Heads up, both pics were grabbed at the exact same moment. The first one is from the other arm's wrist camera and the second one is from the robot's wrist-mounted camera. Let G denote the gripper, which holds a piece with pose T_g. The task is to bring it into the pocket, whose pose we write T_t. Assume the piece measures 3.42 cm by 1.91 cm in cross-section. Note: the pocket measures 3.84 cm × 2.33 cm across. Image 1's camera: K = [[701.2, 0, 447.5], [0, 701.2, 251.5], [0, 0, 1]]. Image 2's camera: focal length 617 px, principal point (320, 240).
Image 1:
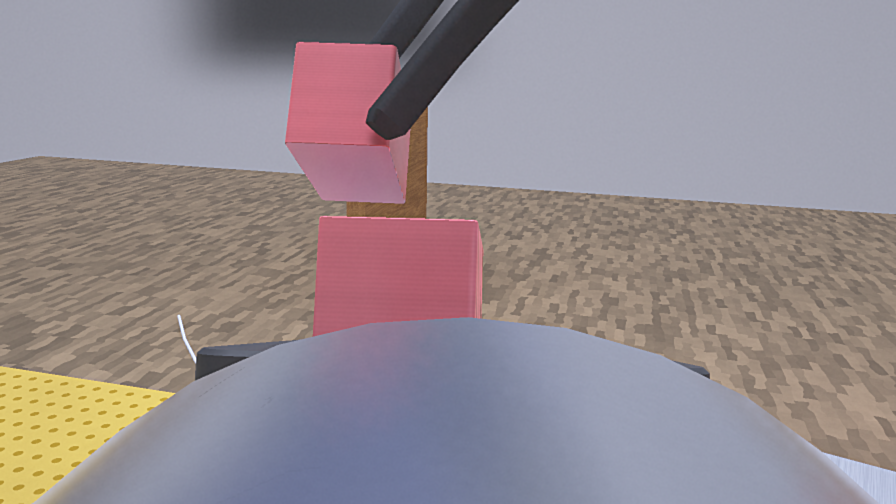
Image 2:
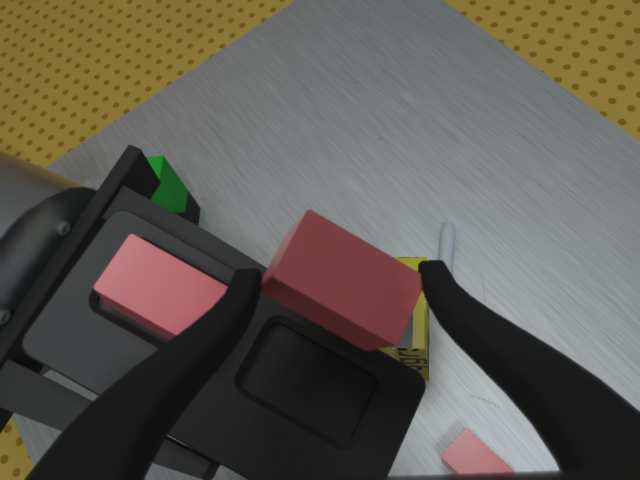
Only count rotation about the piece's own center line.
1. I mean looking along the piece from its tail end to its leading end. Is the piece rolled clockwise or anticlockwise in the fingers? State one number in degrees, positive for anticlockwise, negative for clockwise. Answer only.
-29
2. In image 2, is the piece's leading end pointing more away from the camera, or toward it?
away
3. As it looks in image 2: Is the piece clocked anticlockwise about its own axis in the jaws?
no
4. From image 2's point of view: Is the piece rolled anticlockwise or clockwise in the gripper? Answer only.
clockwise
